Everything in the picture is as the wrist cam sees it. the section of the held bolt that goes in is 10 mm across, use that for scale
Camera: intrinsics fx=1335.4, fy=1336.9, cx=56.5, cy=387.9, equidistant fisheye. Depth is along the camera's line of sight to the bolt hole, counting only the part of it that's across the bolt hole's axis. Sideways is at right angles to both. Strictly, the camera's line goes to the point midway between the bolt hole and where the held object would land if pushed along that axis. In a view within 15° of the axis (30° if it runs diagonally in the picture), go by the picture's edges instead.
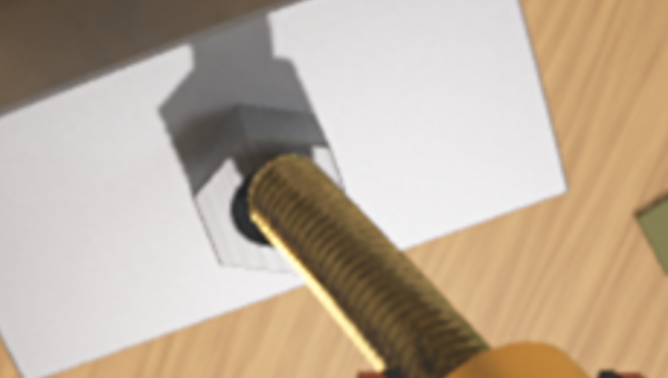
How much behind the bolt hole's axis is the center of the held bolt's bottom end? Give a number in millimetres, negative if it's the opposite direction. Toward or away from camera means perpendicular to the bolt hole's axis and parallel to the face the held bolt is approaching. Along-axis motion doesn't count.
-3.3
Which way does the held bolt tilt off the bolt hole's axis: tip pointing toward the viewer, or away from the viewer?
Toward
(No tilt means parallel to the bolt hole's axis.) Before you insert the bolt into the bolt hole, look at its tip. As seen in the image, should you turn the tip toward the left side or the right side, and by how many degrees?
The right side, 13 degrees
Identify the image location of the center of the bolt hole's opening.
[274, 207]
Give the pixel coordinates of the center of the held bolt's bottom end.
[286, 191]
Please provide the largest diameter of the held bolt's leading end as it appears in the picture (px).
81 px
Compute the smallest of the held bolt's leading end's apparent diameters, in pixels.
67 px
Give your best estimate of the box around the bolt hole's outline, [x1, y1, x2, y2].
[229, 166, 319, 247]
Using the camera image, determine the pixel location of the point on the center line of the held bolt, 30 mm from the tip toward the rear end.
[403, 323]
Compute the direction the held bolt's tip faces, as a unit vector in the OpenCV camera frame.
[-0.25, -0.55, 0.80]
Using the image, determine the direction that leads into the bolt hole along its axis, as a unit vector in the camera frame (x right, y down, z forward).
[0.00, -0.56, 0.83]
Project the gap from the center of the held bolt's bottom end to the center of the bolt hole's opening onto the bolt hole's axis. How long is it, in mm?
3.3 mm
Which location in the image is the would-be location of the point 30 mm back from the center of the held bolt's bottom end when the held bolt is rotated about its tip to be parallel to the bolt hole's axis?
[331, 325]
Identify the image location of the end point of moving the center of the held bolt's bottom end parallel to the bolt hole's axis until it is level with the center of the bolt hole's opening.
[282, 179]
